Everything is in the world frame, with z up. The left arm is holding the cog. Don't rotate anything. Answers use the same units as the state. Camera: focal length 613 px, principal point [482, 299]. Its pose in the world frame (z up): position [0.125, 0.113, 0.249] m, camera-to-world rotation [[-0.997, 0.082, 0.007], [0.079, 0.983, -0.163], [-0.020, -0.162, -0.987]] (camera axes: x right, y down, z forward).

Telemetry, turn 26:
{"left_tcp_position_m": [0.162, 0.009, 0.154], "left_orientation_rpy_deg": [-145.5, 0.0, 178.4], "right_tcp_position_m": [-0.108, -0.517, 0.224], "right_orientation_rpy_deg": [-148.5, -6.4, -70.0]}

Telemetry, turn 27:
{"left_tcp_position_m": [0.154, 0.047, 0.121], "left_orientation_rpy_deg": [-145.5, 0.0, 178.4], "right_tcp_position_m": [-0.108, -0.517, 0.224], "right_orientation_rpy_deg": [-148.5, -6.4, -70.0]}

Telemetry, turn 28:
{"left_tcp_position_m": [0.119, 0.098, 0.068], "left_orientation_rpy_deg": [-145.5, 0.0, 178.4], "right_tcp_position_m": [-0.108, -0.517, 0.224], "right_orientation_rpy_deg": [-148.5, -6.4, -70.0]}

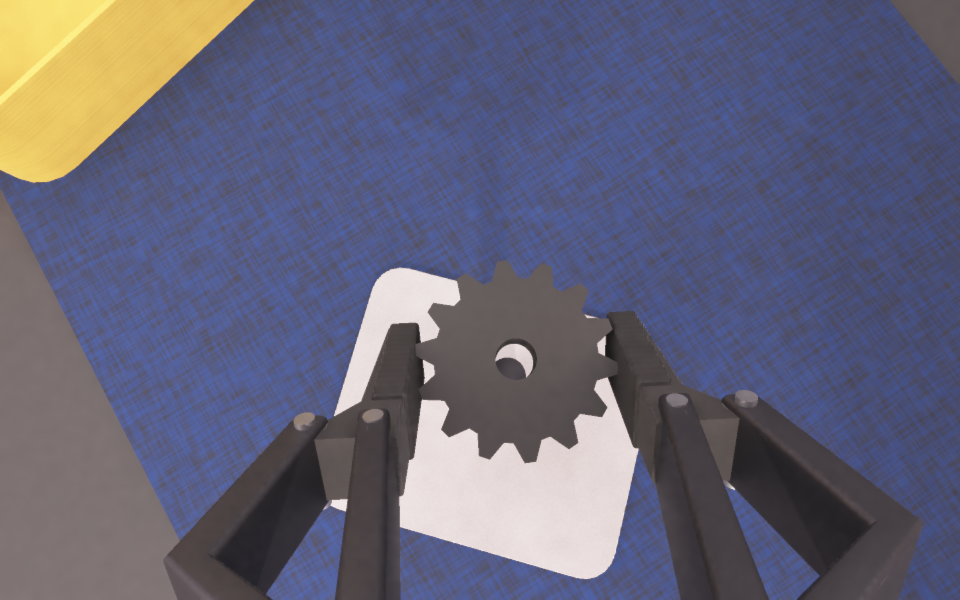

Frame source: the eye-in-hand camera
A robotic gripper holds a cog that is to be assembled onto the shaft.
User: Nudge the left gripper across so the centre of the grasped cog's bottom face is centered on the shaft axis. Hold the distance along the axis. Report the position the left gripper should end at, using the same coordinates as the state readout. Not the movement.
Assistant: [0.121, 0.102, 0.068]
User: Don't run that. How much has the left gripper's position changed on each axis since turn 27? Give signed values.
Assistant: [-0.035, 0.051, -0.053]
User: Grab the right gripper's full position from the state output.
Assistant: [-0.108, -0.517, 0.224]
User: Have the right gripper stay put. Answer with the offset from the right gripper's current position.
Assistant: [0.000, 0.000, 0.000]
